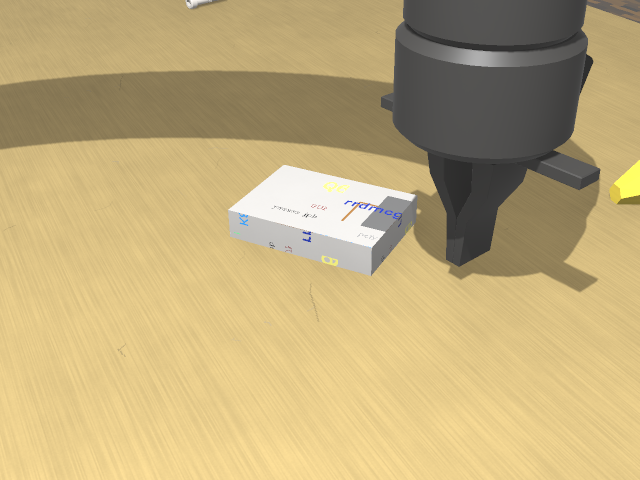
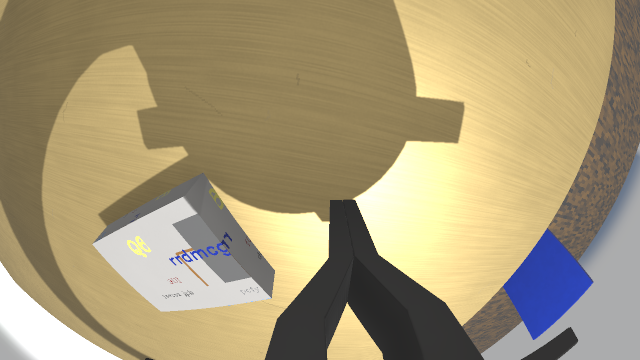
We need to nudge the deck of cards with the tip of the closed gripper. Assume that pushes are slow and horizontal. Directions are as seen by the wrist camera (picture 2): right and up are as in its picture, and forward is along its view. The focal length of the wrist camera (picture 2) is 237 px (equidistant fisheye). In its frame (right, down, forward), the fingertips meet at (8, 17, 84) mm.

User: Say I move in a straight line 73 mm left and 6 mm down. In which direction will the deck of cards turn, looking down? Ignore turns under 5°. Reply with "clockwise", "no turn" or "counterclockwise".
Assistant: counterclockwise
